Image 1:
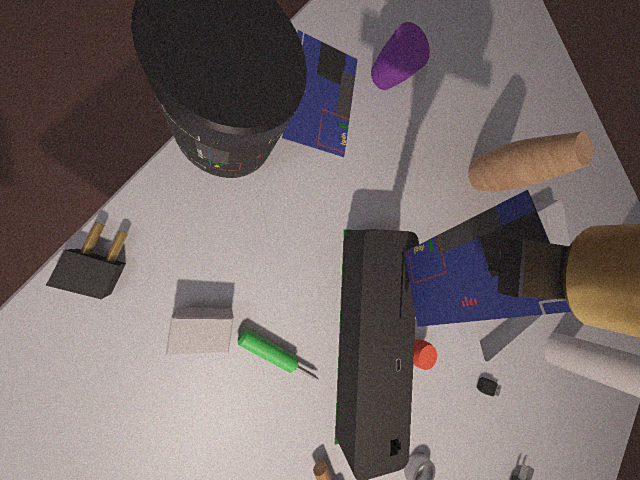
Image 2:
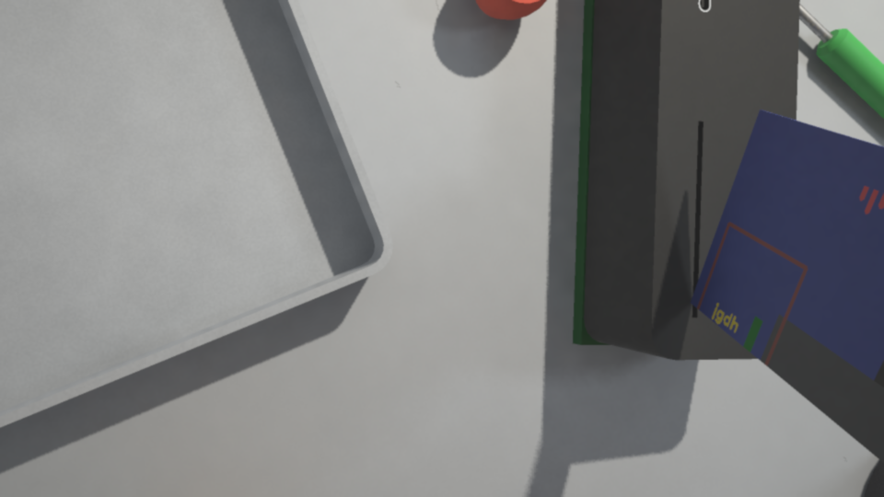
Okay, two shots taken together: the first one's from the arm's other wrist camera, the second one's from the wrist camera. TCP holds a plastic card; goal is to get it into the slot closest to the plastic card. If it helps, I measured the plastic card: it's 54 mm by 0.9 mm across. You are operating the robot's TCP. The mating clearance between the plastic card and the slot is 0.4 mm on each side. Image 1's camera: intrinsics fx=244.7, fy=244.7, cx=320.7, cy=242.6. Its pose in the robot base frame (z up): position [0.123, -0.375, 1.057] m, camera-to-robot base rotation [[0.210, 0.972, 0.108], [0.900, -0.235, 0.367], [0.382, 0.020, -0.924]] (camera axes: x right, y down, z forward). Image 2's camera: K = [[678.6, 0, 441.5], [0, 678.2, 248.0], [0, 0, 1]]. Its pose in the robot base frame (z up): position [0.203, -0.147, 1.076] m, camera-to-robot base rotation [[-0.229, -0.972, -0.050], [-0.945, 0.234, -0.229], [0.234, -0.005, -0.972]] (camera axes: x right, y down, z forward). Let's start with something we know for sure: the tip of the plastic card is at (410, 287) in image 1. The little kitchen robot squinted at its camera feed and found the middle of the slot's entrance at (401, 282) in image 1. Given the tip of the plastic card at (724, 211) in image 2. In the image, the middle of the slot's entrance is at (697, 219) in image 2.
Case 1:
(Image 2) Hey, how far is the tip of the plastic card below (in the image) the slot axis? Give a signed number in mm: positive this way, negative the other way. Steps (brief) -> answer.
Tip at (724, 211), slot at (697, 219)
Gap along the axis ≈ 10.5 mm
Pushed straight in, it lands at (697, 213)
Its miss has a component of 6.2 px up in the image
Scale that way ≈ 3.6 px/mm
Offset = 6.2 / 3.6 = 1.7 mm
Answer: -1.7
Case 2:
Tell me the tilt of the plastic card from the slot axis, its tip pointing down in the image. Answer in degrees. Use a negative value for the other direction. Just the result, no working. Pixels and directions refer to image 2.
-22
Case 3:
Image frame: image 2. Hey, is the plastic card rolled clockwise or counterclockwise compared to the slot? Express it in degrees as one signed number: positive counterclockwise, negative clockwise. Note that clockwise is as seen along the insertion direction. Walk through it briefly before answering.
Across its tip, its midline runs from (692, 298) to (758, 115)
Matched to the slot, that would run from (697, 298) to (753, 114)
So it's rolled about 3° clockwise
Answer: -3
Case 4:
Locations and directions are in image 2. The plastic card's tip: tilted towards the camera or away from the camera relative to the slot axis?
Away
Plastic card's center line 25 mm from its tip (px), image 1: (437, 279)
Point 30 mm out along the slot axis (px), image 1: (430, 290)
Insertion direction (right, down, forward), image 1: [-0.31, -0.02, 0.95]
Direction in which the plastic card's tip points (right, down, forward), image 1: [-0.36, 0.36, 0.86]
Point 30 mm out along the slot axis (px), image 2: (782, 213)
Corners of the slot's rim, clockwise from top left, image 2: (698, 123), (703, 123), (697, 315), (692, 315)
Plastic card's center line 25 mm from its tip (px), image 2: (787, 246)
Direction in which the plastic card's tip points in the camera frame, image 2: [-0.21, -0.38, 0.90]
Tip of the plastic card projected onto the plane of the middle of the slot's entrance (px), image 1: (401, 284)
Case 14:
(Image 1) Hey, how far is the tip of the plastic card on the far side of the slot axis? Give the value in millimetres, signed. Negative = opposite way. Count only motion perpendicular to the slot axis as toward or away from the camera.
0.5
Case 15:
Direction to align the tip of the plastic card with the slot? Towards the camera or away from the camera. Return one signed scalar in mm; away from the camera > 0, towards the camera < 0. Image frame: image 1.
-0.5
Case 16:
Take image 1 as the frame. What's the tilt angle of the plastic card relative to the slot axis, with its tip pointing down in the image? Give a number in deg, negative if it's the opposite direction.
23
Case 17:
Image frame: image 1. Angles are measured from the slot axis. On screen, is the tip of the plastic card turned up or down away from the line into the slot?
down
